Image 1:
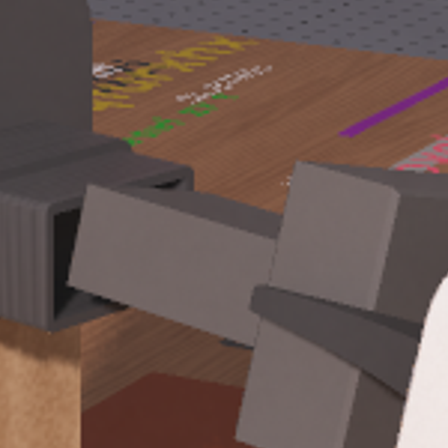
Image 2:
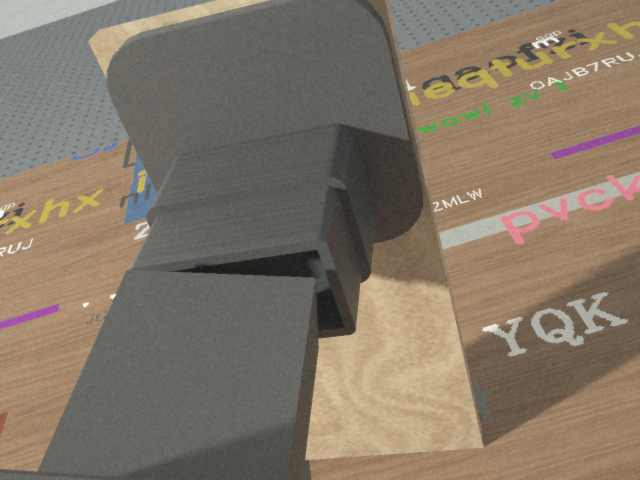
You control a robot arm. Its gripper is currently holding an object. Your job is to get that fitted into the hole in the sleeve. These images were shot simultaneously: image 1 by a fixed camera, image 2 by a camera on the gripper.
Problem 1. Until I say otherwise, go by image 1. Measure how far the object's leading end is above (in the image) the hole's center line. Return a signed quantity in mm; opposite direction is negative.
2.7
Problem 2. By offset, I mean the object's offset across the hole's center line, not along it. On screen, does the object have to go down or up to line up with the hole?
Down
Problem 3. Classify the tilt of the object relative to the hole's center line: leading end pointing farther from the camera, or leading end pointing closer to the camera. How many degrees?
Closer, 1°
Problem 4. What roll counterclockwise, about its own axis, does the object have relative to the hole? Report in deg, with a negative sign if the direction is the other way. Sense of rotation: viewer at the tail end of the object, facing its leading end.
-14
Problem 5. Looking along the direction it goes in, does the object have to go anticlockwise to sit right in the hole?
Yes
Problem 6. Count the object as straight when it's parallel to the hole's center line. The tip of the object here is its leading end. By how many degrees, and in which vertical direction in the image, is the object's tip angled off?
2° up
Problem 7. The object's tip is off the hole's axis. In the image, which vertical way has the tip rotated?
Up
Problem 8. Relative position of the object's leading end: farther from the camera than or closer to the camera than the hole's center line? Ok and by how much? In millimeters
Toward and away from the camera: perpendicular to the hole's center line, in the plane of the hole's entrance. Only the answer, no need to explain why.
Closer, 2.3 mm
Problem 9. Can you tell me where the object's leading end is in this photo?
[134, 236]
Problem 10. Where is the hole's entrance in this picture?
[121, 248]
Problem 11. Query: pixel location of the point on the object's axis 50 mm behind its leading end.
[350, 304]
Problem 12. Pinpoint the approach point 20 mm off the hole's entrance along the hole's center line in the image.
[203, 270]
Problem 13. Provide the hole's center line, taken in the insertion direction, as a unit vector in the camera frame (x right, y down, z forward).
[-0.71, -0.26, 0.65]
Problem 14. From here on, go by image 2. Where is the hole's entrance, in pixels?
[243, 302]
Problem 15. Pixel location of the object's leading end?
[227, 305]
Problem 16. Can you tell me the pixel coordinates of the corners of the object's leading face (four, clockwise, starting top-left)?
[136, 270], [309, 277], [313, 338], [152, 330]
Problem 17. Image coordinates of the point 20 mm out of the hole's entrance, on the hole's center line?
[220, 382]
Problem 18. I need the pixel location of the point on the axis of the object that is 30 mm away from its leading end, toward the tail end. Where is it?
[189, 446]
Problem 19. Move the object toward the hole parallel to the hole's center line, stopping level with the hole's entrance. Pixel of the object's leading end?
[231, 290]
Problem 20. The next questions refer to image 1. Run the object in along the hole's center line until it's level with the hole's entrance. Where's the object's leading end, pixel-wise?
[116, 231]
